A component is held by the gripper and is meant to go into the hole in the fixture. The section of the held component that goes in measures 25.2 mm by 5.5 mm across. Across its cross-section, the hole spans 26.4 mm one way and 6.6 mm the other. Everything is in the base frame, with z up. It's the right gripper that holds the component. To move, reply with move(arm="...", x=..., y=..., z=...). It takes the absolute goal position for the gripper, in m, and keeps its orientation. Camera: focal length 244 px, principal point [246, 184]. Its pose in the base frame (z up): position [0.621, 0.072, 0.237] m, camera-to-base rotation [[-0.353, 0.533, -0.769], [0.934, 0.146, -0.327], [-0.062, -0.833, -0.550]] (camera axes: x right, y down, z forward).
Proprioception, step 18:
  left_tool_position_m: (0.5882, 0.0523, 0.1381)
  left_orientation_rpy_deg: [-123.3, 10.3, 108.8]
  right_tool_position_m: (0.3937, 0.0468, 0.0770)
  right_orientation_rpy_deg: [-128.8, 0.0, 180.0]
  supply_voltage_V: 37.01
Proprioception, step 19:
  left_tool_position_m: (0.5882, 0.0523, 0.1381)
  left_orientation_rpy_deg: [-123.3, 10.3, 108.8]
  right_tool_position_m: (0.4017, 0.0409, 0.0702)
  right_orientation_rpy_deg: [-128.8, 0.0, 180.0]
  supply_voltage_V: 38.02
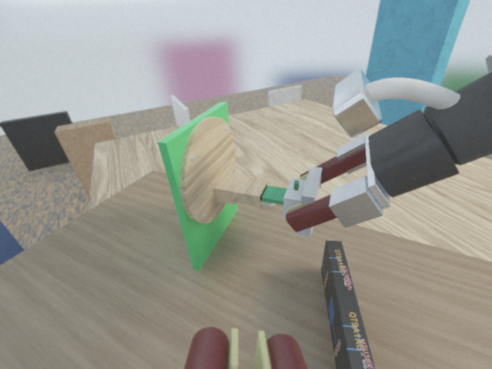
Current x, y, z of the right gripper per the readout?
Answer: (0.4017, 0.0409, 0.0702)
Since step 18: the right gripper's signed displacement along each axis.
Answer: (0.0080, -0.0059, -0.0068)
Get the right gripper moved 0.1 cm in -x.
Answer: move(arm="right", x=0.4007, y=0.0409, z=0.0702)
